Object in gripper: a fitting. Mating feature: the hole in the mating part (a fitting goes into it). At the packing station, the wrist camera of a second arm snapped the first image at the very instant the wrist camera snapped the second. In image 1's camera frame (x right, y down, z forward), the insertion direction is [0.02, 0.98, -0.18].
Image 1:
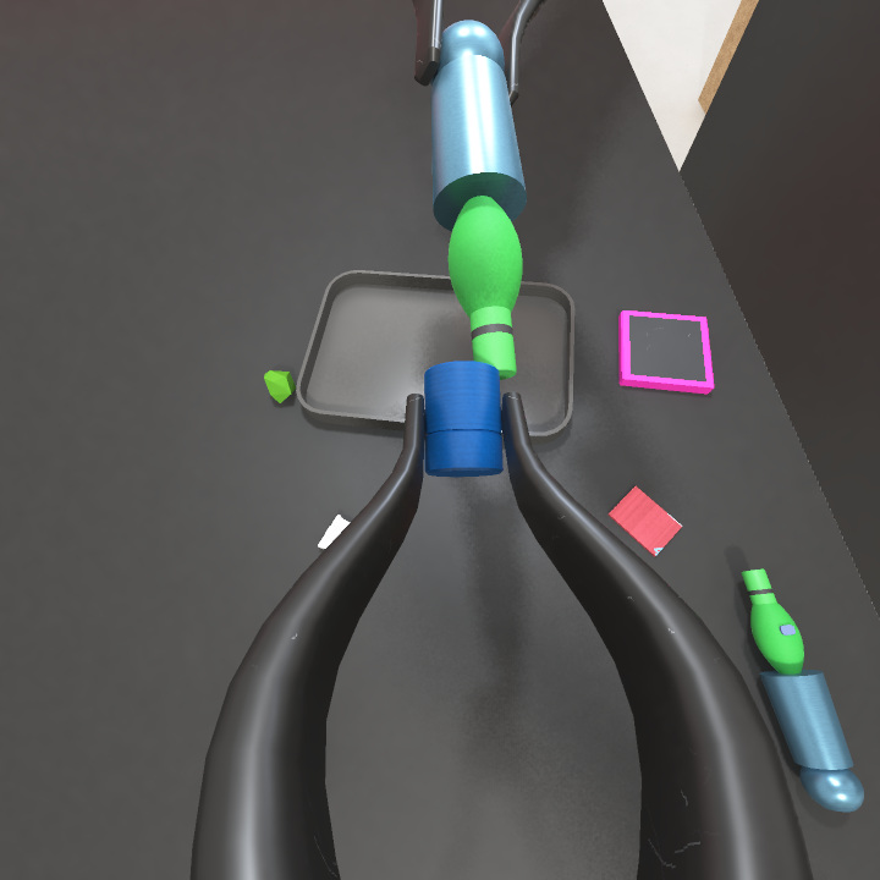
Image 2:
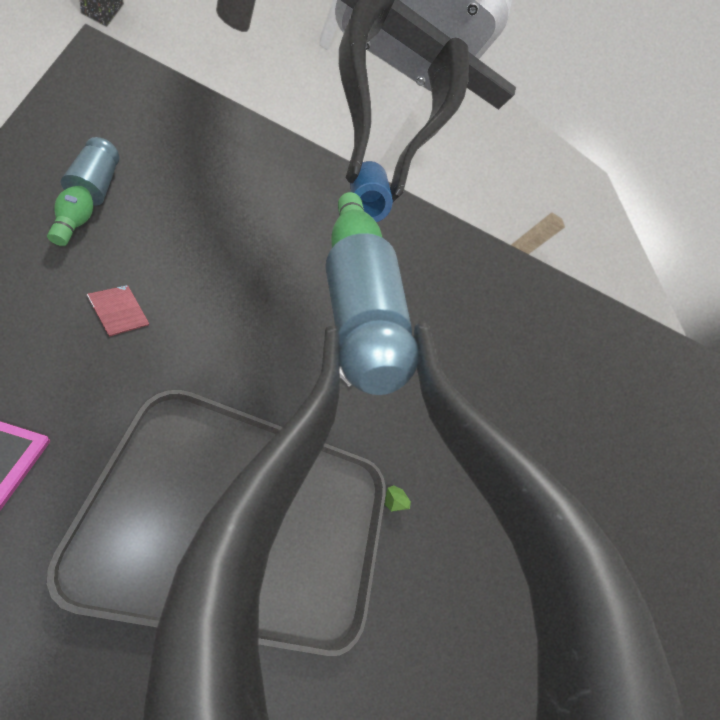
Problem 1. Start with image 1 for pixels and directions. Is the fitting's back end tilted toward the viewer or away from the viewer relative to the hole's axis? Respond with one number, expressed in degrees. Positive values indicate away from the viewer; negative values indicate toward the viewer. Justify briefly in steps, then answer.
Leading end at [495, 375]
50 mm back along its center line: [478, 192]
If it were straight, that would be at [489, 196]
The difference has a component of 4.7 px toward the viewer
At about 2.68 px/mm, that's 4.7 / 2.68 = 1.8 mm
Its back end leans asin(1.8 / 50) = 2° that way, so its leading end points away from the viewer
=> -2

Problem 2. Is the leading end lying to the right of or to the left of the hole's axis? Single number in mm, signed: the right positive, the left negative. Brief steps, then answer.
Leading end at [495, 375], hole at [461, 373]
Gap along the axis ≈ 0.5 mm
Pushed straight in, it lands at [496, 377]
Its miss has a component of 34.1 px to the right
Scale that way ≈ 4.14 px/mm
Offset = 34.1 / 4.14 = 8.2 mm
=> +8.2

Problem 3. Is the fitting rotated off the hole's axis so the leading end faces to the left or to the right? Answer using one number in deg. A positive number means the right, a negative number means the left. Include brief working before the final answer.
Leading end at [495, 375]
50 mm back along its center line: [478, 192]
If it were straight, that would be at [489, 196]
The difference has a component of 10.8 px to the left
At about 3.79 px/mm, that's 10.8 / 3.79 = 2.8 mm
Its back end leans asin(2.8 / 50) = 3° that way, so its leading end points to the right
=> +3

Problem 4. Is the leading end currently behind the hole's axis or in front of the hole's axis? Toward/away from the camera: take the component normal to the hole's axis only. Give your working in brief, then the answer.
Image 1: leading end at [495, 375], hole at [461, 373]
Image 2: leading end at [349, 204], hole at [371, 204]
Let g be the gap along the axis, d the offset away from image 1's camera, and s the offset to the right in image 1
s ≈ 8.2 mm
In image 1 it looks -0.9 mm out along the axis: 0.95 g - 0.31 d + 0.01 s = -0.9
In image 2 it looks -1.4 mm out along the axis: 0.43 g + 0.69 d - 0.58 s = -1.4
Solving: g = 0.5 mm, d = 4.6 mm
=> behind
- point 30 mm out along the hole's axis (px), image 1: [458, 258]
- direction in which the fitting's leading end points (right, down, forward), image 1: [0.08, 0.99, -0.15]
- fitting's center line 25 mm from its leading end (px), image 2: [355, 234]
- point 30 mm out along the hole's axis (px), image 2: [376, 241]
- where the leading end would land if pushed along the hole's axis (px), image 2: [349, 203]

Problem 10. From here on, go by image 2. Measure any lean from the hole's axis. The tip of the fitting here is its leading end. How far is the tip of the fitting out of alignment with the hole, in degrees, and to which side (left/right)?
4 degrees, left

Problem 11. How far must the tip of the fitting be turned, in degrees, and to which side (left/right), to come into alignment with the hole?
4 degrees, right
